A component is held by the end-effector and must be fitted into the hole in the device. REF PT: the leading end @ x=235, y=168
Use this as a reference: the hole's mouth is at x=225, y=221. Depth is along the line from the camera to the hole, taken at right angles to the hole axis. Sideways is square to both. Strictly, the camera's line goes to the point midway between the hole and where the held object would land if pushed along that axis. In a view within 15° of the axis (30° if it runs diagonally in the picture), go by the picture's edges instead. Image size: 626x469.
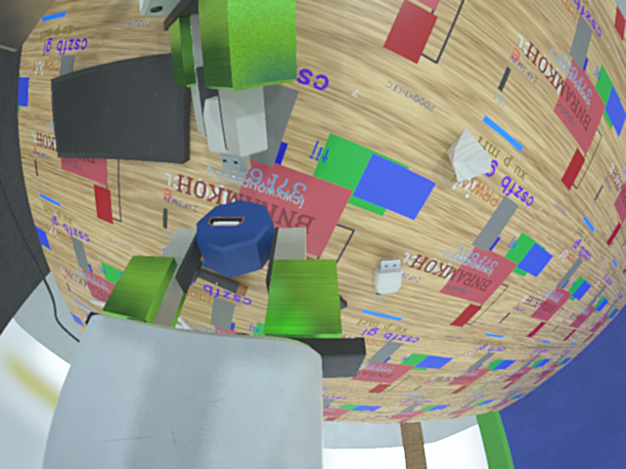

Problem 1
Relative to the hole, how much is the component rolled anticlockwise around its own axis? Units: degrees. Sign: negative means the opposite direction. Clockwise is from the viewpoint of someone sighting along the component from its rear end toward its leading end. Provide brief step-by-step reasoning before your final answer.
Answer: Across its leading end, its midline runs from x=223, y=166 to x=247, y=171
Matched to the hole, that would run from x=219, y=169 to x=251, y=167
So it's rolled about 25° clockwise
Answer: -25
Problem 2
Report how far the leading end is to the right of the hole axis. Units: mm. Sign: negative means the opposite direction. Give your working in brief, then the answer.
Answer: Leading end at x=235, y=168, hole at x=225, y=221
Gap along the axis ≈ 17.4 mm
Pushed straight in, it lands at x=241, y=202
Its miss has a component of 19.5 px to the right
Scale that way ≈ 2.26 px/mm
Offset = 19.5 / 2.26 = 8.6 mm
Answer: 8.6
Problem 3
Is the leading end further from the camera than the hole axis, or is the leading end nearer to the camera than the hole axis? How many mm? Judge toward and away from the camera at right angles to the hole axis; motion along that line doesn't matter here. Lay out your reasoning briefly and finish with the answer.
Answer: Leading end at x=235, y=168, hole at x=225, y=221
Gap along the axis ≈ 17.4 mm
Pushed straight in, it lands at x=241, y=202
Its miss has a component of 14.5 px further from the camera
Scale that way ≈ 1.25 px/mm
Offset = 14.5 / 1.25 = 11.6 mm
Answer: Further, 11.6 mm
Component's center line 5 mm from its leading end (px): x=233, y=157
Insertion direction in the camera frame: [0.00, 0.76, 0.65]
